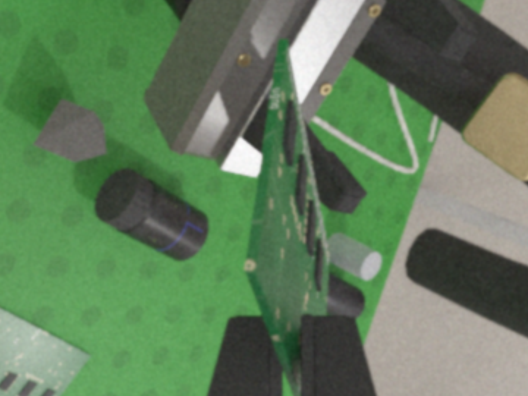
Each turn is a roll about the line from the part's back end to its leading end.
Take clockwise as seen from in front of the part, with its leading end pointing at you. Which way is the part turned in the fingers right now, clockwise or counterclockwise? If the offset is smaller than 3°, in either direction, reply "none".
Clockwise
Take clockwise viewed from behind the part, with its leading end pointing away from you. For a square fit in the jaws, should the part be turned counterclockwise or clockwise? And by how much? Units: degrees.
8° clockwise
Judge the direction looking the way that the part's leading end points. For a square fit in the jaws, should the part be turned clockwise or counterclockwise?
Clockwise
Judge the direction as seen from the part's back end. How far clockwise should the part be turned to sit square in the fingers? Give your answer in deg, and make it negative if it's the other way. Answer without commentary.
8
